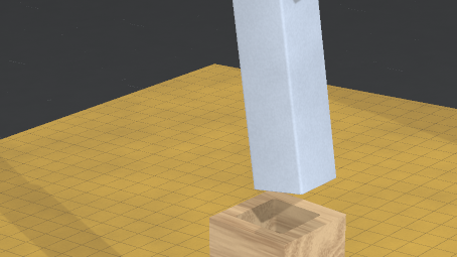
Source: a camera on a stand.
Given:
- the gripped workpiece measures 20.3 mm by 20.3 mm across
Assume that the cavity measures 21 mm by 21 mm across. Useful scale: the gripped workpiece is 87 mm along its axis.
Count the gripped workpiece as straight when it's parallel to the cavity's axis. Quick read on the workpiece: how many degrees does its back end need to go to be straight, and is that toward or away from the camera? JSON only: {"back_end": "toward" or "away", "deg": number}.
{"back_end": "toward", "deg": 7}
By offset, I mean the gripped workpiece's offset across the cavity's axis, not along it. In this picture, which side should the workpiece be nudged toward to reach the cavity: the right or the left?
It should be nudged toward the left.
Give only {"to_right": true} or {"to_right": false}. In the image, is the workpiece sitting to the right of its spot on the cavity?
{"to_right": true}
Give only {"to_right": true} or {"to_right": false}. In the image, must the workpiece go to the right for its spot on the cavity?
{"to_right": false}
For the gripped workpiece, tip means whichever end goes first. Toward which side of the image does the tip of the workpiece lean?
Right
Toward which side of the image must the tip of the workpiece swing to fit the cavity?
Left
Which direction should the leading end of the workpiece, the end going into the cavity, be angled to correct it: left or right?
left
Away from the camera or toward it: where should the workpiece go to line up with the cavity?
Away from it
